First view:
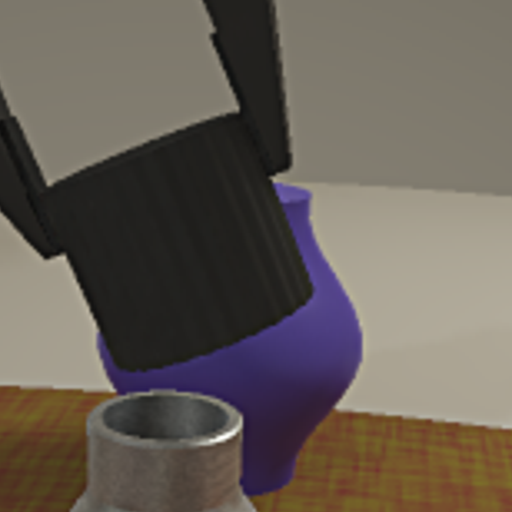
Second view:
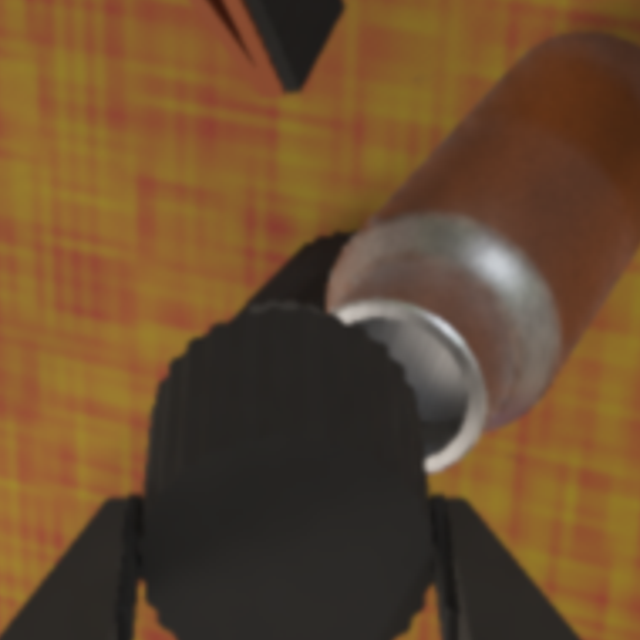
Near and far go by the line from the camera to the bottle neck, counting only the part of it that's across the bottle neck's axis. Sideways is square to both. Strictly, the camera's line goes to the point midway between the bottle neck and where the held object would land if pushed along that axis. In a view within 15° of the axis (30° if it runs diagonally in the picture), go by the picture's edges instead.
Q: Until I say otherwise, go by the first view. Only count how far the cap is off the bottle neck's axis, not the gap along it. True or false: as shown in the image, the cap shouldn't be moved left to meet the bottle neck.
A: False
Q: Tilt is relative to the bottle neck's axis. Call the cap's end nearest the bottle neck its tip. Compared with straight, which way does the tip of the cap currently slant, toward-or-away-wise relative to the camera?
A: Toward the camera
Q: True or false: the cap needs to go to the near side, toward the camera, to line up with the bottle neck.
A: False
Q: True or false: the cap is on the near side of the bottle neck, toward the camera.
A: True
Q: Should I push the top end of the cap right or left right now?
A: Right
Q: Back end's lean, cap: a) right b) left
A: b
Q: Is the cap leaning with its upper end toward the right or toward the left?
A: Its upper end is leaning toward the left.
